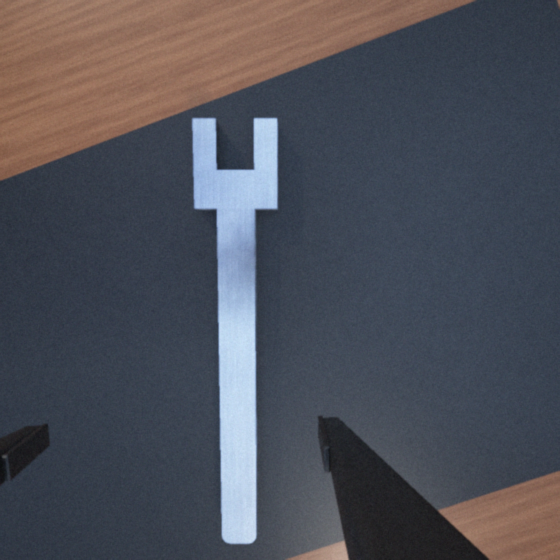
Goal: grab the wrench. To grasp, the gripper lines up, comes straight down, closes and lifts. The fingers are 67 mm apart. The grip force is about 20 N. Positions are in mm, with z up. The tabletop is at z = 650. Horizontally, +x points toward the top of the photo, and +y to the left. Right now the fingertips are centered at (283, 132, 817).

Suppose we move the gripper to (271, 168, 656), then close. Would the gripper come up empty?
Yes.

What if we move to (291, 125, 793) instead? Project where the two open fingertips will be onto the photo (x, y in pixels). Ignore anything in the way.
(114, 368) and (331, 362)

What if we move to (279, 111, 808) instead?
(144, 429) and (389, 422)

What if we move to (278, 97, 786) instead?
(210, 398) and (413, 392)
